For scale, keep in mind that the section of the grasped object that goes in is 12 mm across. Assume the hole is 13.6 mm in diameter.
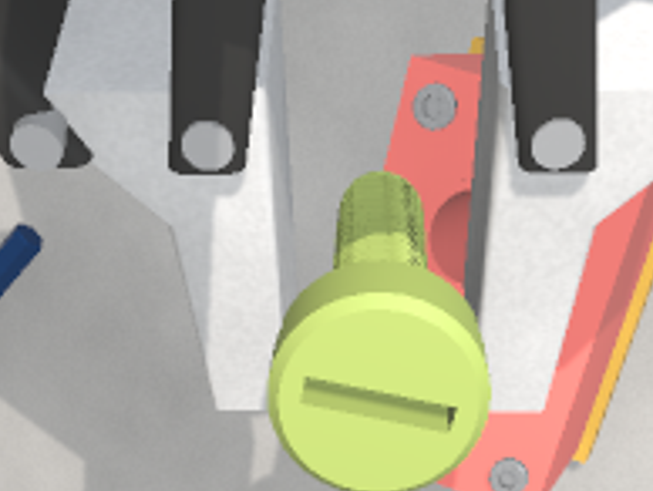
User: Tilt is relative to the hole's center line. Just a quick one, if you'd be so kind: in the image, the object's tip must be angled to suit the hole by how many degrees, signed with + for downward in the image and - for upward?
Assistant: +18°
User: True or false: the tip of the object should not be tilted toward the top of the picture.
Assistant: True
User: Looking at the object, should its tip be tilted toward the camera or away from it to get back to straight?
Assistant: toward
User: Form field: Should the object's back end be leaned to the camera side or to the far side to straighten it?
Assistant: The back end should be leaned 12° to the far side.
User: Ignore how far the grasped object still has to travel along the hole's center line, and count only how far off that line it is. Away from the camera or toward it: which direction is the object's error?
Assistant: Away from the camera.
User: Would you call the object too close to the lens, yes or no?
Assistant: No
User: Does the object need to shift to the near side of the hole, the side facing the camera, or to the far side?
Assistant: near
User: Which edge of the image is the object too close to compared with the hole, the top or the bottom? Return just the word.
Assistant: top
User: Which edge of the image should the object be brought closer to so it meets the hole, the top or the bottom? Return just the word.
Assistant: bottom
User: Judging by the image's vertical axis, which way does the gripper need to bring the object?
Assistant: Down
